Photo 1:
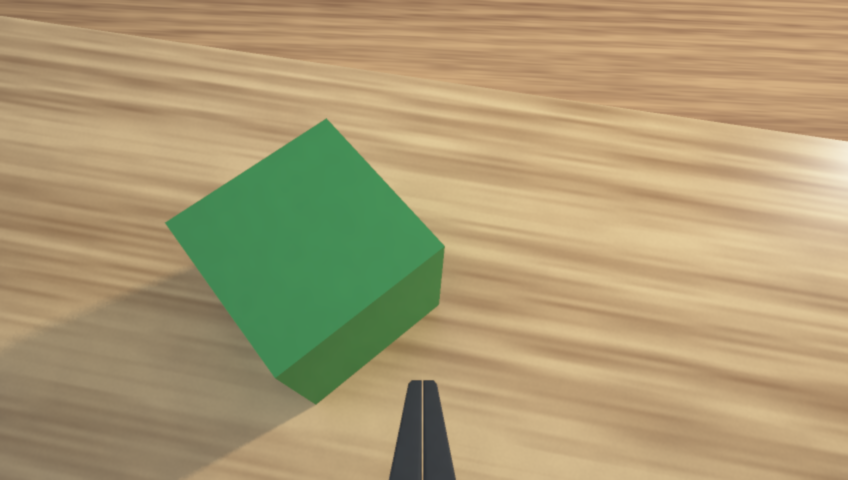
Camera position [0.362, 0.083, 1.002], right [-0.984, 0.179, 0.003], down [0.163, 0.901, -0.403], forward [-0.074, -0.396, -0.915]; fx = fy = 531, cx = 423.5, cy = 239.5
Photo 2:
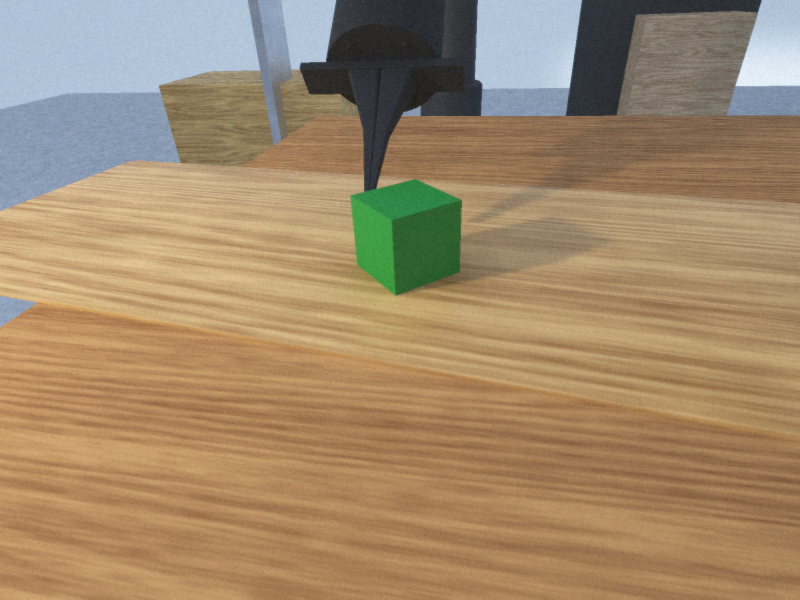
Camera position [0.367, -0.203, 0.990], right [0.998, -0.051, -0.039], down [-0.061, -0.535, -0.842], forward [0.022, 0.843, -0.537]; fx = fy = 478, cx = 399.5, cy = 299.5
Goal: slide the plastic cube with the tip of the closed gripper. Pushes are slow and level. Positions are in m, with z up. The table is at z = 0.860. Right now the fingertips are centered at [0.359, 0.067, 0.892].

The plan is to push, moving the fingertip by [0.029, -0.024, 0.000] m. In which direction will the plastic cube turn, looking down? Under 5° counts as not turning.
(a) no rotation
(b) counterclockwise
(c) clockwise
c

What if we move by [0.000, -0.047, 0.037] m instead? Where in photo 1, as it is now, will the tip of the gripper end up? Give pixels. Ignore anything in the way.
[374, 79]

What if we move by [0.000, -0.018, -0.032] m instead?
[410, 337]
